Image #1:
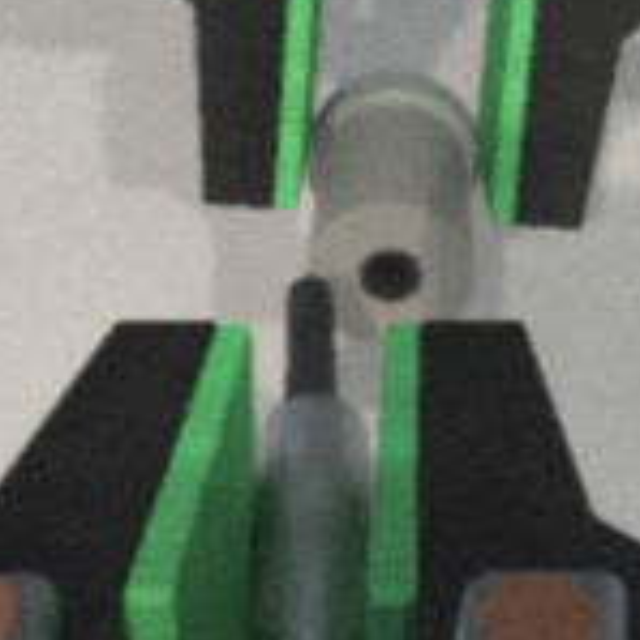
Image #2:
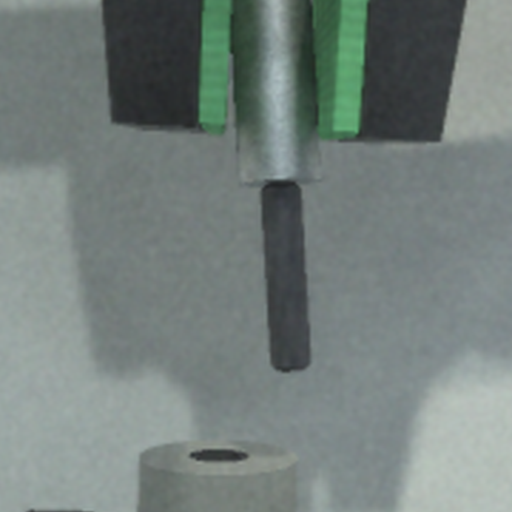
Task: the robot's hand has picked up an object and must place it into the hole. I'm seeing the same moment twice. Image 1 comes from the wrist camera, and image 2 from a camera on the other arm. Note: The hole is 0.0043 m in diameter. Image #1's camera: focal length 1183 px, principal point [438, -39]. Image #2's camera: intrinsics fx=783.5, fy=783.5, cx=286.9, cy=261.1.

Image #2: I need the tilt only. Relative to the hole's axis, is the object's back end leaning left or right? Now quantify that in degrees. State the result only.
5° left
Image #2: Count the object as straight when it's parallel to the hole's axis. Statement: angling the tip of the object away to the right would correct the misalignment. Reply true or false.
false
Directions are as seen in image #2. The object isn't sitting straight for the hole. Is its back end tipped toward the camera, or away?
Toward
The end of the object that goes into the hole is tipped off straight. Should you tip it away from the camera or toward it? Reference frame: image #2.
toward
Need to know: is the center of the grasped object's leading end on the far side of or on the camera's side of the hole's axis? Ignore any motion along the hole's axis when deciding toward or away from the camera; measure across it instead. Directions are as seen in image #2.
Camera's side
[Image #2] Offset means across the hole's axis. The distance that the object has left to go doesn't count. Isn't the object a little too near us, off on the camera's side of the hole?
Yes
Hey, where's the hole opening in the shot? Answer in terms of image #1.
[390, 275]
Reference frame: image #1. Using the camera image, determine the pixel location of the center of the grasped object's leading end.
[309, 291]
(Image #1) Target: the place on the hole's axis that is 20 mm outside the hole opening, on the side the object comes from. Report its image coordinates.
[386, 429]
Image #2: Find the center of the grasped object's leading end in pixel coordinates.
[291, 369]
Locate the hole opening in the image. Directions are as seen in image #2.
[219, 455]
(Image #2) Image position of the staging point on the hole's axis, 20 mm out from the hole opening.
[225, 259]
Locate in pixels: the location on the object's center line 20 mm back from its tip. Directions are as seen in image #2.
[279, 162]
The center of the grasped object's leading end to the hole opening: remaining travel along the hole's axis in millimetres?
9 mm
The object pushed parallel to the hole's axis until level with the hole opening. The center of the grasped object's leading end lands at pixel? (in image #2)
[288, 468]
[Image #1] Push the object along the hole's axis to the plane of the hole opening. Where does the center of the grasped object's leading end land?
[317, 228]
